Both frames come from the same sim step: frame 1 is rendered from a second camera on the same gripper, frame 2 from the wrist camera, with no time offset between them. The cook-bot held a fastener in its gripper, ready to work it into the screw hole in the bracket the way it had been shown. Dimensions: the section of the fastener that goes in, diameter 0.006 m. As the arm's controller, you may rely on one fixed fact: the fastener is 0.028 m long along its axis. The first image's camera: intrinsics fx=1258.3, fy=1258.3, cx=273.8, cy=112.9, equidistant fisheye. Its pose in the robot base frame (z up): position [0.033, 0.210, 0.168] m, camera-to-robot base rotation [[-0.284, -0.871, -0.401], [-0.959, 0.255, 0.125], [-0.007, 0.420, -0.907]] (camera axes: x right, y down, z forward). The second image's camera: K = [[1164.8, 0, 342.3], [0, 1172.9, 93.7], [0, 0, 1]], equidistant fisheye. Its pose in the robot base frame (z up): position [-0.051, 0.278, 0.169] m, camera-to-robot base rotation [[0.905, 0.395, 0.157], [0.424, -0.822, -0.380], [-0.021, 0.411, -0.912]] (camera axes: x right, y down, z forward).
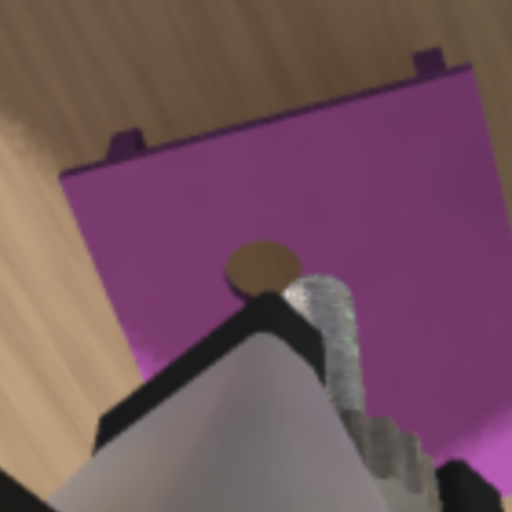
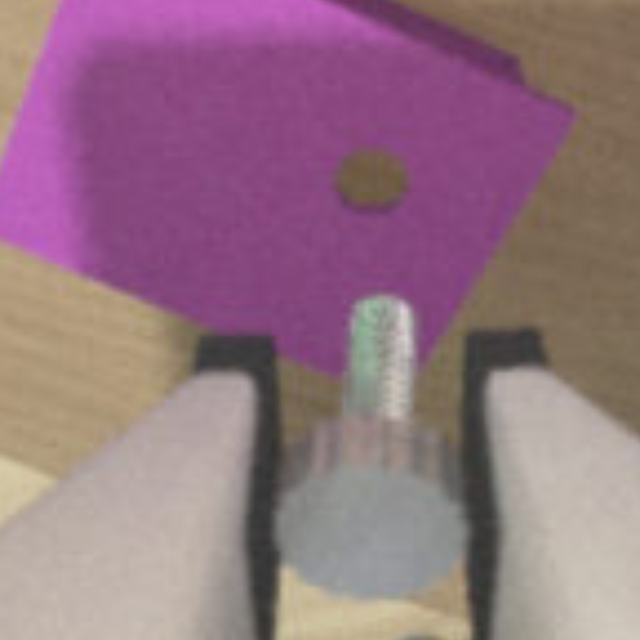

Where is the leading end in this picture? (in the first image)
(317, 301)
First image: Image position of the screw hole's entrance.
(264, 274)
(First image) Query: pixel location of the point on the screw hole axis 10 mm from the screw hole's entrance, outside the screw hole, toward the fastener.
(262, 335)
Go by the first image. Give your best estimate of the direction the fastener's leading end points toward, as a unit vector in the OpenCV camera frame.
[-0.01, -0.45, 0.89]
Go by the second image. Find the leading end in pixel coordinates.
(383, 320)
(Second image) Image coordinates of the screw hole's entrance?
(372, 182)
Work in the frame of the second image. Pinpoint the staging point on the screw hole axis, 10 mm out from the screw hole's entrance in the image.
(372, 236)
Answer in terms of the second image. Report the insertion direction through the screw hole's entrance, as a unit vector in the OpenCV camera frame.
[0.02, -0.41, 0.91]
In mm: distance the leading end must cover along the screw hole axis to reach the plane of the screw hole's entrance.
13.1 mm
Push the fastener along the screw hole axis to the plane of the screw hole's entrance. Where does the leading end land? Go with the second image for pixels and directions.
(382, 244)
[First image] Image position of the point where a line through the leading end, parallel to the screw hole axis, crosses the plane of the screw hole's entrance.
(314, 223)
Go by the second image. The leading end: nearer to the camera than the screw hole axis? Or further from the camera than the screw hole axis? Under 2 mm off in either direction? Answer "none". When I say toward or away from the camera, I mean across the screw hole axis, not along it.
further
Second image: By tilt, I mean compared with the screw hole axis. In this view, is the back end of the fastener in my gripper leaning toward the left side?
Yes
